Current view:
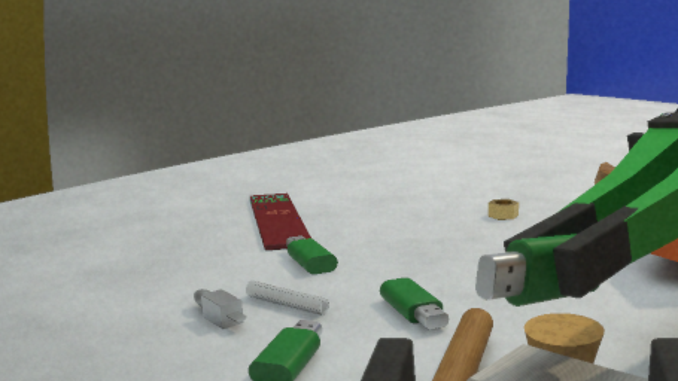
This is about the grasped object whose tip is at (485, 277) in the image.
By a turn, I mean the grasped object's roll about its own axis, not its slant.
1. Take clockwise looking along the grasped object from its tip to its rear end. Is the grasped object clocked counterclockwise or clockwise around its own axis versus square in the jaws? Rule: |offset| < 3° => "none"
clockwise
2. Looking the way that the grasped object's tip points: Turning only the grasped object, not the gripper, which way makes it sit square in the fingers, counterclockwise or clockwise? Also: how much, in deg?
clockwise, 7°
